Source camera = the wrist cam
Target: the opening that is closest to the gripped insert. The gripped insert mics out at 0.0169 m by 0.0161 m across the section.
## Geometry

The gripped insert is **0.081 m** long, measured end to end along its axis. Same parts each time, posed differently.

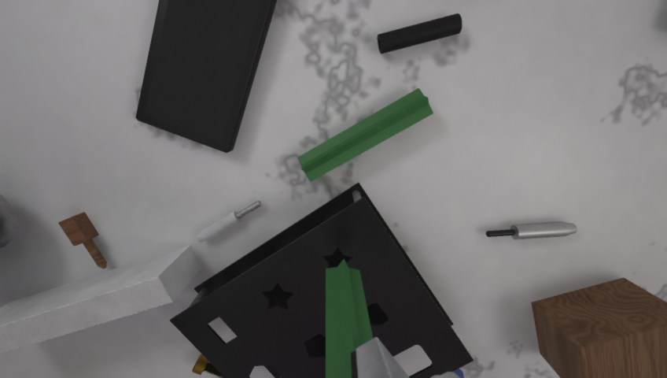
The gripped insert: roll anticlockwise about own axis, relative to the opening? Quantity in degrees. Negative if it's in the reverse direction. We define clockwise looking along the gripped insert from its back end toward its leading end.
-2
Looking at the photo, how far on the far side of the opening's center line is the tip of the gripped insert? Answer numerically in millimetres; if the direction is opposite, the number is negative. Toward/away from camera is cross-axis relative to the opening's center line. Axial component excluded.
-4.1
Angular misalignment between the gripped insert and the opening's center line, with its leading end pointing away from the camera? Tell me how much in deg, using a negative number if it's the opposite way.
-2
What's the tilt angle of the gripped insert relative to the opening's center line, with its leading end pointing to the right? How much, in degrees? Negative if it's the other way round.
-1
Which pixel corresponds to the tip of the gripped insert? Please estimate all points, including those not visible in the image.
[342, 273]
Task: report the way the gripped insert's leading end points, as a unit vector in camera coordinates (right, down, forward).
[-0.02, -0.30, 0.95]

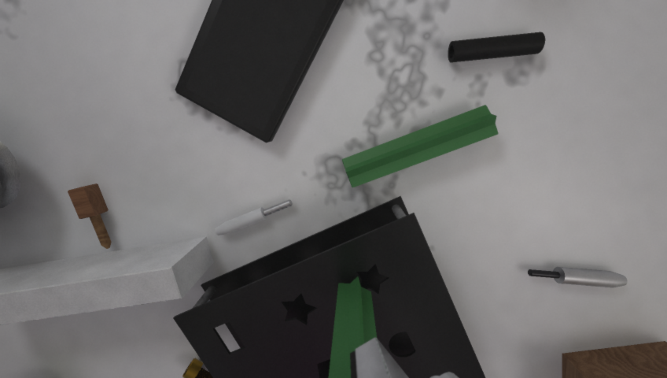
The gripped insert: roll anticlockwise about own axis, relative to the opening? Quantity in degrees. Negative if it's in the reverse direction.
-3
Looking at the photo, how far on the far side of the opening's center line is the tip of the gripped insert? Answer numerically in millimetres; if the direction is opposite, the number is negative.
3.9
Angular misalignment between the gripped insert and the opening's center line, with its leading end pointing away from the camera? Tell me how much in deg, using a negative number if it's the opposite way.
5
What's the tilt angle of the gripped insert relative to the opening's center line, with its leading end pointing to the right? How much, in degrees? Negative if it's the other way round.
2
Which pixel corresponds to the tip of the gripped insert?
[353, 291]
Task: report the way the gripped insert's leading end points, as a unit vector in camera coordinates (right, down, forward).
[0.07, -0.14, 0.99]

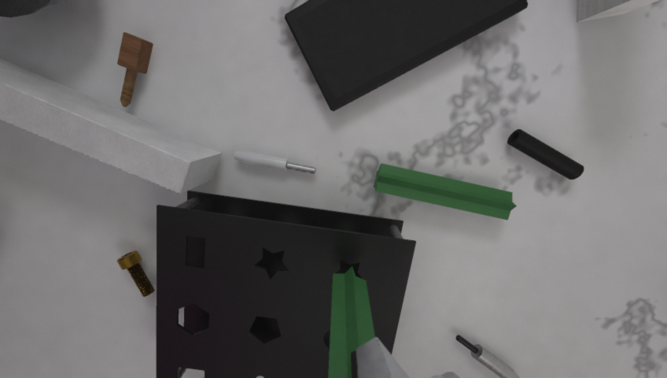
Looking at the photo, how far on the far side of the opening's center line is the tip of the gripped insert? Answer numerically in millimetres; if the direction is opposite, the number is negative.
-2.8
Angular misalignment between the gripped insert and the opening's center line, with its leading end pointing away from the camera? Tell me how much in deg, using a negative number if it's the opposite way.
0
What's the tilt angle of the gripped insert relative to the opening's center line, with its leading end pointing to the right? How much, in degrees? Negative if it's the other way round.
0
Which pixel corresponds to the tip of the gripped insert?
[348, 281]
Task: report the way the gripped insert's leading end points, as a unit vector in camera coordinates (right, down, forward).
[0.02, -0.23, 0.97]

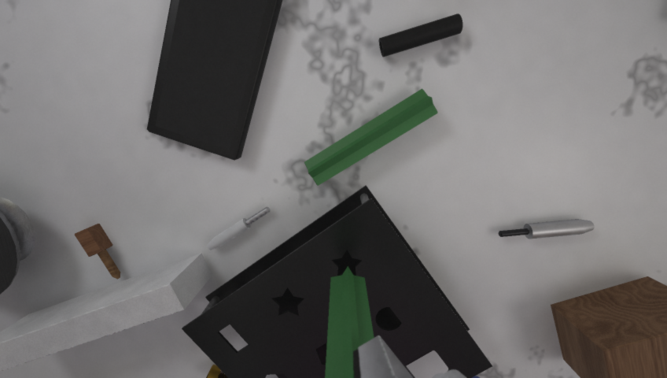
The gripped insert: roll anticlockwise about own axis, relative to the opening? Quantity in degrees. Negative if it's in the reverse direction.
0
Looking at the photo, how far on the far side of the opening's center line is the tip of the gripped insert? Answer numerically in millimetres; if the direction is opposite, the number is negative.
0.0
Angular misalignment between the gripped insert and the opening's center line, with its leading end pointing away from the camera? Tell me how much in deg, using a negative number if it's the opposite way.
0
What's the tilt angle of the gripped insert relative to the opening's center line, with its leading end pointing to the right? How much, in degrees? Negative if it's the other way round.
0
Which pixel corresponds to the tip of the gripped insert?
[347, 281]
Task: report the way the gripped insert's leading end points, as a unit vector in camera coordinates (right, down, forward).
[0.02, -0.23, 0.97]
